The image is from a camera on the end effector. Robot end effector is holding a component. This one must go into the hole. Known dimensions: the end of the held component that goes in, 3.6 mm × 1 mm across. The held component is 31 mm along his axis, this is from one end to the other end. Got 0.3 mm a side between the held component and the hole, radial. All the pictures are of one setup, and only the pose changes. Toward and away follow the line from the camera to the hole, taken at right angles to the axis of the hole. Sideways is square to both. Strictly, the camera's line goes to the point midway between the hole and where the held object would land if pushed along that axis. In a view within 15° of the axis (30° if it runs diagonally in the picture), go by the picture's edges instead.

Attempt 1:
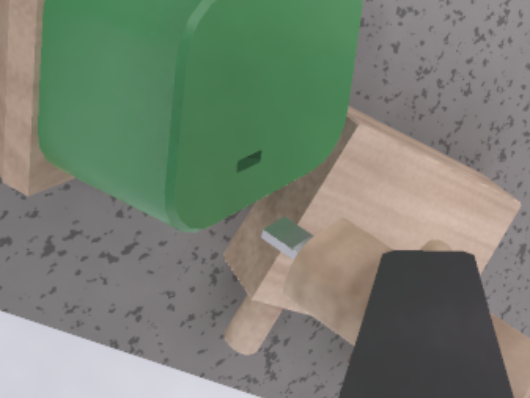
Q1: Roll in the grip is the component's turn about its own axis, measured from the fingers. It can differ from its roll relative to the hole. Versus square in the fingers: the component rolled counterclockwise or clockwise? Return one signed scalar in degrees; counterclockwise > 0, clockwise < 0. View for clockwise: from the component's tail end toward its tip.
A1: -16.9
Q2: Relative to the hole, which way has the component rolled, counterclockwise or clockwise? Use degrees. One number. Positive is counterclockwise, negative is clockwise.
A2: 0.2
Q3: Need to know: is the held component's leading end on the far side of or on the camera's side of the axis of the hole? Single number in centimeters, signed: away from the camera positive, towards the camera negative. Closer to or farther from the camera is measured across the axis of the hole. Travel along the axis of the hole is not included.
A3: -0.14
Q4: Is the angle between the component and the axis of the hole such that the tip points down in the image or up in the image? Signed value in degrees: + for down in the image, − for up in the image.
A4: -8.1
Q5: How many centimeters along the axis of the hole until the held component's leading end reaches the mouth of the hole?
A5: 0.72 cm

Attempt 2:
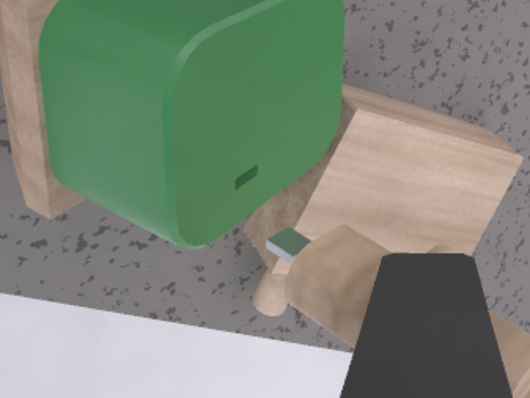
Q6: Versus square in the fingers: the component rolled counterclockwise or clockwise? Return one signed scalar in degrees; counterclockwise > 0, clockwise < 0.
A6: -16.4
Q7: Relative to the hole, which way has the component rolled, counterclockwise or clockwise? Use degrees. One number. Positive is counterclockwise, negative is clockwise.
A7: -8.5
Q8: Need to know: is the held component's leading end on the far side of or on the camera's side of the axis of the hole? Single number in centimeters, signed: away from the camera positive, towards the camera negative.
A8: -0.57
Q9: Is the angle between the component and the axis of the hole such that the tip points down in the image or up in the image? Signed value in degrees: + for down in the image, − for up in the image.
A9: -5.6
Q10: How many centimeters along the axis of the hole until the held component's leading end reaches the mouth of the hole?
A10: 1.07 cm

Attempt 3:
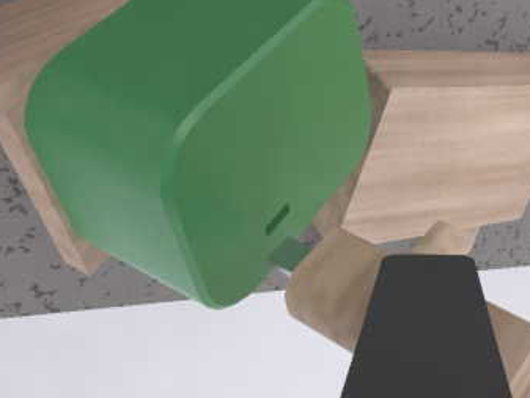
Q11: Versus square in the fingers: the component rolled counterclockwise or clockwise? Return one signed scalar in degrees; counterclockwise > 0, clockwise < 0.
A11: 4.6
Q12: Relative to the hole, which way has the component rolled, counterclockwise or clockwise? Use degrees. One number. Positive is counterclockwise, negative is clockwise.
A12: -3.9
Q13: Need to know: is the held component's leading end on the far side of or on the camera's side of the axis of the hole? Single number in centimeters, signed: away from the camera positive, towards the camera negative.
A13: -0.17
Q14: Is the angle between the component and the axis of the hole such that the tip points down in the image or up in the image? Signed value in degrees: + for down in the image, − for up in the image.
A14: -2.4
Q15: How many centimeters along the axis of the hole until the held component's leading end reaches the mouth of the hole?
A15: 0.28 cm

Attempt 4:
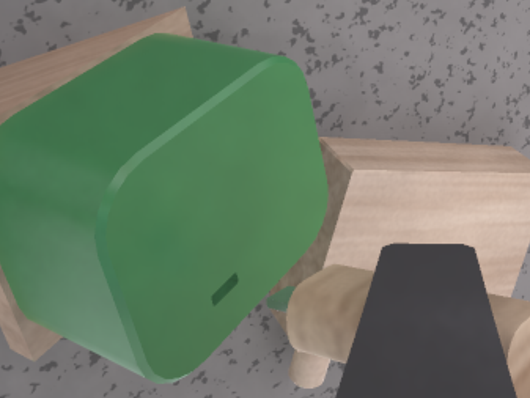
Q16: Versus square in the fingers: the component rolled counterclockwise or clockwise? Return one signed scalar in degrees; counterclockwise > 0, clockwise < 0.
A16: -19.6
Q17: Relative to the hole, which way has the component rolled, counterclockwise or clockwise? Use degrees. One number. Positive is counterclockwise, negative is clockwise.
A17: -19.4
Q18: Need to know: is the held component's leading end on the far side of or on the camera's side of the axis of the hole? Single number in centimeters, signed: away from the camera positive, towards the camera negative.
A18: 0.09
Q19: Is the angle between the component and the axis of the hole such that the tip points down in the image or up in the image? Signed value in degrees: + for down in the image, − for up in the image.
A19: 5.6
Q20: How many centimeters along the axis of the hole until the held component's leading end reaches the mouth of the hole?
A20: 0.63 cm

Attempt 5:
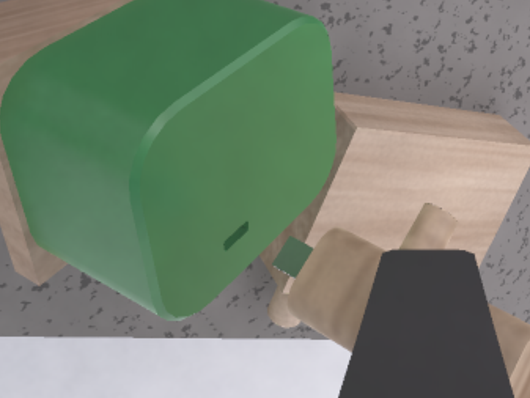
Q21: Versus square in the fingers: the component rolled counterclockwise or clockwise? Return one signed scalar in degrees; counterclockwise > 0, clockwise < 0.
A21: 29.4
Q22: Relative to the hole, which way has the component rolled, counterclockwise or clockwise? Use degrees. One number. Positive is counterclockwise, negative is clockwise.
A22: 29.1
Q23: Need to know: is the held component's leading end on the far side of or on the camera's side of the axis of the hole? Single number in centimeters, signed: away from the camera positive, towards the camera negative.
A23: -0.14
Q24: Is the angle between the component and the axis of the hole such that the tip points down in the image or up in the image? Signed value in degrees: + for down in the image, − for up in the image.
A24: -2.7
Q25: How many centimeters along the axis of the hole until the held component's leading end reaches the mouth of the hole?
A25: 0.71 cm
